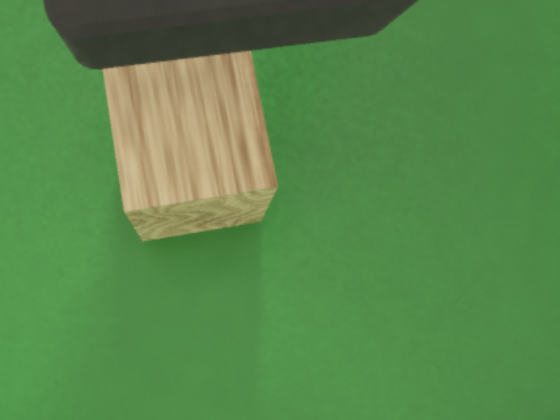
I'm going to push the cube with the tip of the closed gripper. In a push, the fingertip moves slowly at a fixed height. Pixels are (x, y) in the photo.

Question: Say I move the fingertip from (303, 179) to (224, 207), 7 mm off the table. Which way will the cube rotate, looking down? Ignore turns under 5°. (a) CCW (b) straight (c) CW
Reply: c
